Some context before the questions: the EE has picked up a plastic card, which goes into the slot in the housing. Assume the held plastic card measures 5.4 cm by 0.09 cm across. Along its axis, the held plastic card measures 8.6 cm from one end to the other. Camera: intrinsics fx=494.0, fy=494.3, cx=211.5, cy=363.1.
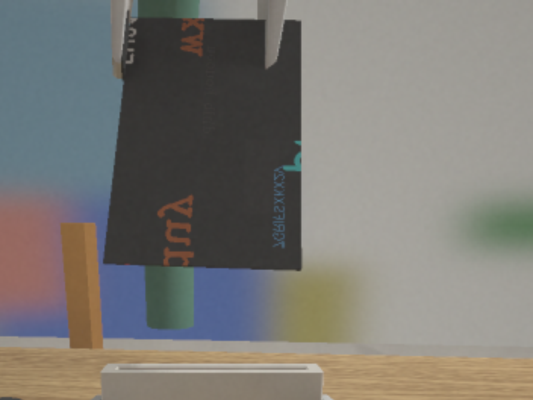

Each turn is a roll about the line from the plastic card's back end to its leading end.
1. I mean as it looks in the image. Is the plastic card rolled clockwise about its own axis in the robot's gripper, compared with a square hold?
no
